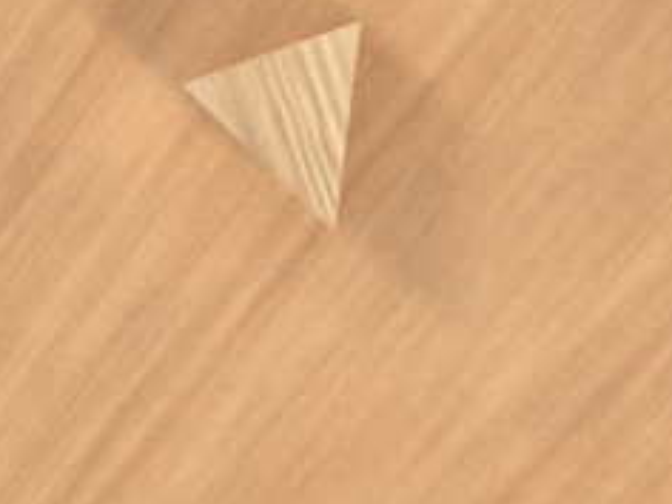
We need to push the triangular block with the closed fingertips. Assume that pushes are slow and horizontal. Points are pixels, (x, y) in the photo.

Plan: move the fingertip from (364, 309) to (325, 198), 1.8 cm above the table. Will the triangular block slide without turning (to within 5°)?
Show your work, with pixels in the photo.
In the photo, it goes mostly up.
The center of mass is at (295, 110).
The push's line passes through the center of mass.
Pushing up, through the center of mass, slides it with almost no turn.
Answer: Yes.
